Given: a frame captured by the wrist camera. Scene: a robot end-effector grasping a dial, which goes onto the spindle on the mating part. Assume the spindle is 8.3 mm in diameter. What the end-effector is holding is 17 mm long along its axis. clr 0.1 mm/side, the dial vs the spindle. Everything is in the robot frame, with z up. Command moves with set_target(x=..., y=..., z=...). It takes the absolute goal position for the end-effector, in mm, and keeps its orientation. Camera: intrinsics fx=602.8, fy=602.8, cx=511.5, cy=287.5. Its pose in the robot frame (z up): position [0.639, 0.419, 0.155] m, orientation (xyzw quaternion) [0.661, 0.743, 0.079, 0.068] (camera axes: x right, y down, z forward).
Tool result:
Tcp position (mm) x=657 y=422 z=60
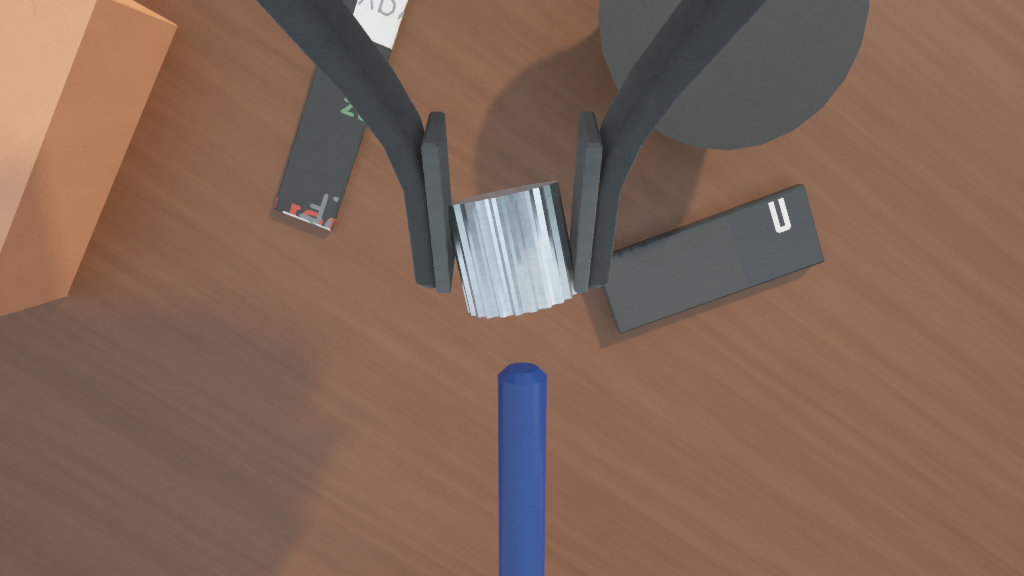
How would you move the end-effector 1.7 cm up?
set_target(x=657, y=422, z=77)
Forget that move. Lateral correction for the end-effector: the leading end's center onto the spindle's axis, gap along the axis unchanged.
set_target(x=657, y=422, z=58)
